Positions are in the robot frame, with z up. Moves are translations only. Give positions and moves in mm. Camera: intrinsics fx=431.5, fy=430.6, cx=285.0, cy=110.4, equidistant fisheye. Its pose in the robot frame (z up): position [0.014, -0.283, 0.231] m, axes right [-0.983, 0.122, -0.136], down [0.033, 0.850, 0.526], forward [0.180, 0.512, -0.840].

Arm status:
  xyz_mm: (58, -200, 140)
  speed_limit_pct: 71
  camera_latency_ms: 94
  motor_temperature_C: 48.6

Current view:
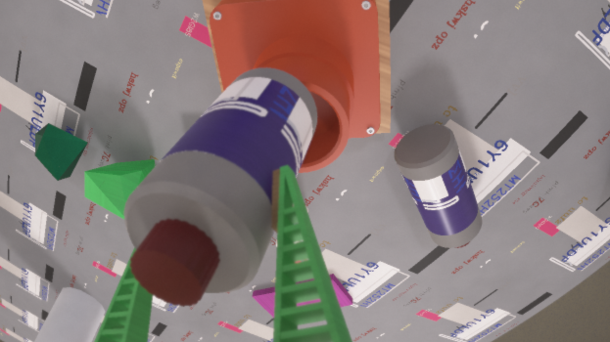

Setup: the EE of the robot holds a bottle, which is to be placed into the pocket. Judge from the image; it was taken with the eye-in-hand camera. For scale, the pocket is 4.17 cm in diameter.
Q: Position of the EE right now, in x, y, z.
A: (58, -200, 140)
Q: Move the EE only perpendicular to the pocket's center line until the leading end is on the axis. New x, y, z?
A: (52, -185, 140)
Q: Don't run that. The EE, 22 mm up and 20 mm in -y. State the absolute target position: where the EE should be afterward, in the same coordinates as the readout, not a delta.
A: (58, -220, 162)
